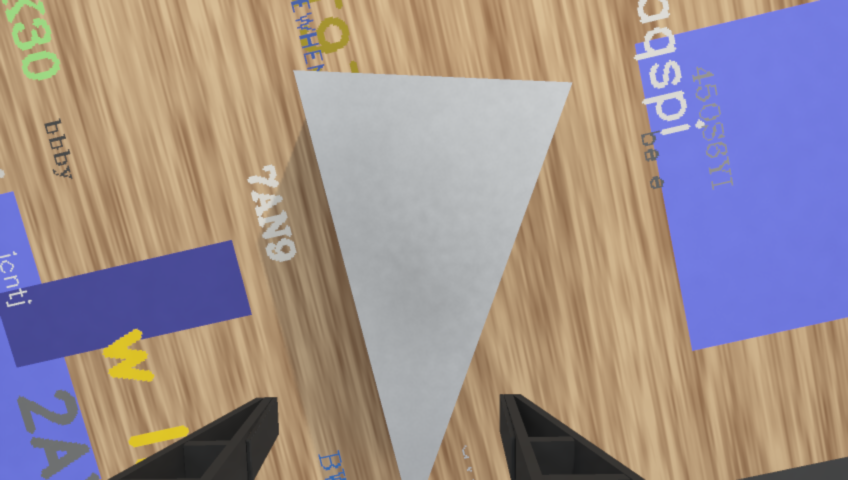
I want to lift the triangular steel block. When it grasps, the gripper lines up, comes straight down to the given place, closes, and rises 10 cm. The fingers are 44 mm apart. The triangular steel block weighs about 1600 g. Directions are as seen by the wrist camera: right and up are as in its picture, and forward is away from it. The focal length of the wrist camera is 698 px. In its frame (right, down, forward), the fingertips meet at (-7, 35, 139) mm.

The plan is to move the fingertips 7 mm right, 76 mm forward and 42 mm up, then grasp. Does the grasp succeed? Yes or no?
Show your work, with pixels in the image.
Open fingertips: (354, 215) and (497, 213)
Their height above the table: 19 mm
Way in: a finger hits the triangular steel block at (504, 234).
Answer: No
